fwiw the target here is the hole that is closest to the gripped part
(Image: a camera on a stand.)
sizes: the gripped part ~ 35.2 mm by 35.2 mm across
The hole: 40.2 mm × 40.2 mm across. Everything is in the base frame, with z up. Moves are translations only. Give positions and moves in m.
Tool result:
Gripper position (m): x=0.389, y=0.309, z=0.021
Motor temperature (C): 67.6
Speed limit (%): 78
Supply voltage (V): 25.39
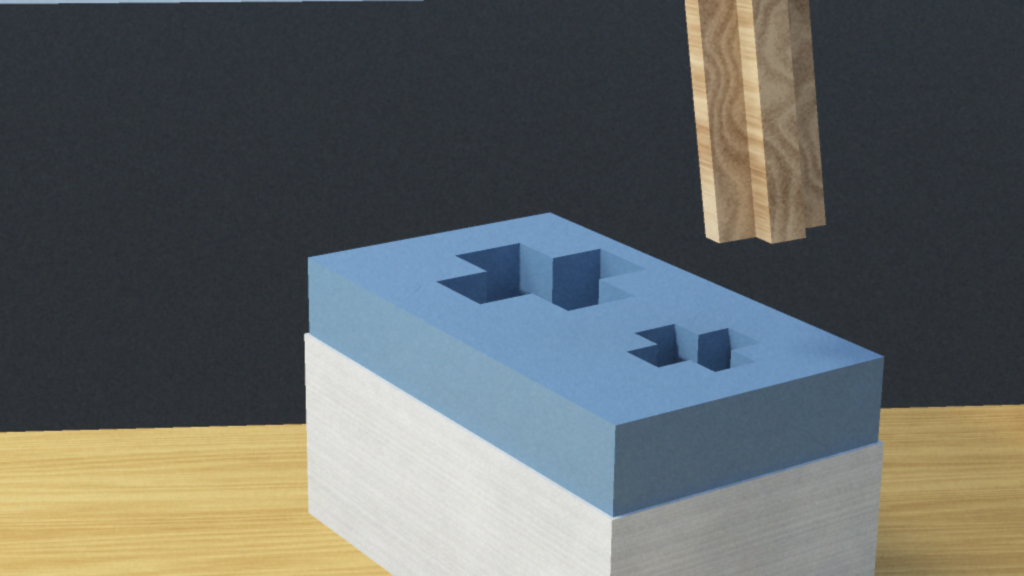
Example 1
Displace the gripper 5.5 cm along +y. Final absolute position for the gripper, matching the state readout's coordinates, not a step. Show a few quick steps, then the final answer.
Now at x=0.389, y=0.309, z=0.021
Move by x=0.000, y=0.055, z=0.000
x: 0.389 + 0.000 = 0.389
y: 0.309 + 0.055 = 0.364
z: 0.021 + 0.000 = 0.021
=> x=0.389, y=0.364, z=0.021
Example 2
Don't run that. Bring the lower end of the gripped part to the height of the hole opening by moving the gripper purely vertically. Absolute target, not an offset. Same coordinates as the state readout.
x=0.389, y=0.309, z=-0.013
